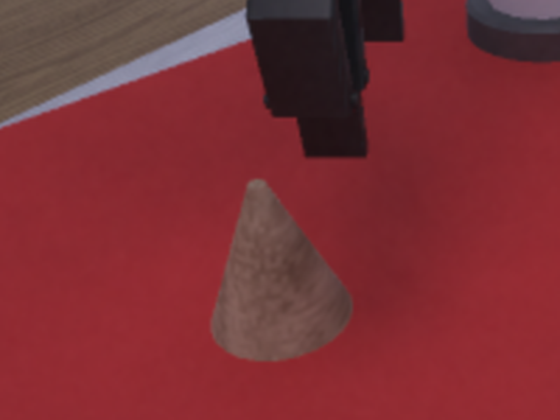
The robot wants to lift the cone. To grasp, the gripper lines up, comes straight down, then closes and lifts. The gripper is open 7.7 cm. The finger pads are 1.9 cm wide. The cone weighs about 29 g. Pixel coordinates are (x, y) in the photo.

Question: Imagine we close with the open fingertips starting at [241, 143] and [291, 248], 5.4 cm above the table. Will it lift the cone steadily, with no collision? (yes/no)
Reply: yes
